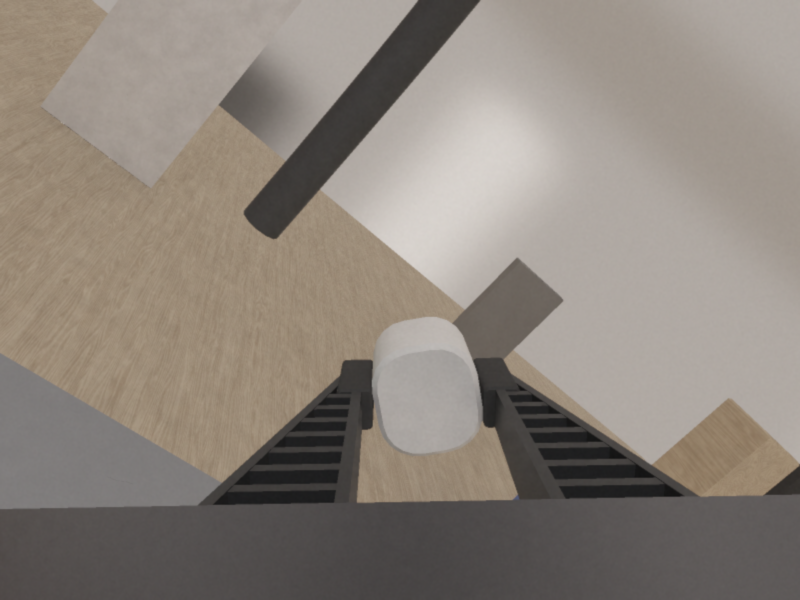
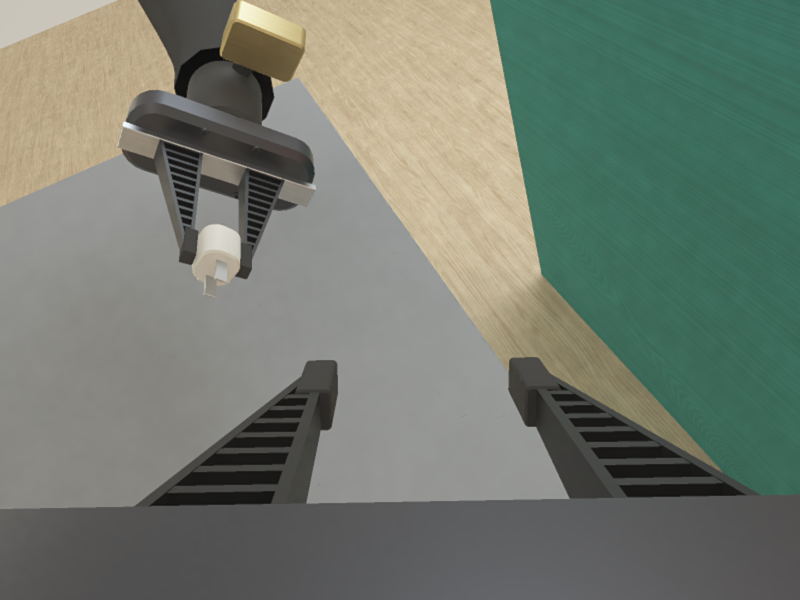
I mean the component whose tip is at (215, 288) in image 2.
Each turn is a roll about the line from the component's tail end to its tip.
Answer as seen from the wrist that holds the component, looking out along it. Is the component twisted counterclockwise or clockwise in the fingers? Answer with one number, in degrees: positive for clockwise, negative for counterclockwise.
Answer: -9

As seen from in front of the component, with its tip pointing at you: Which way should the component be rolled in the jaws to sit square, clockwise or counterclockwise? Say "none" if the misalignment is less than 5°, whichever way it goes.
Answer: Counterclockwise

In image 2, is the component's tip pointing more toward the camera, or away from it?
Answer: Toward
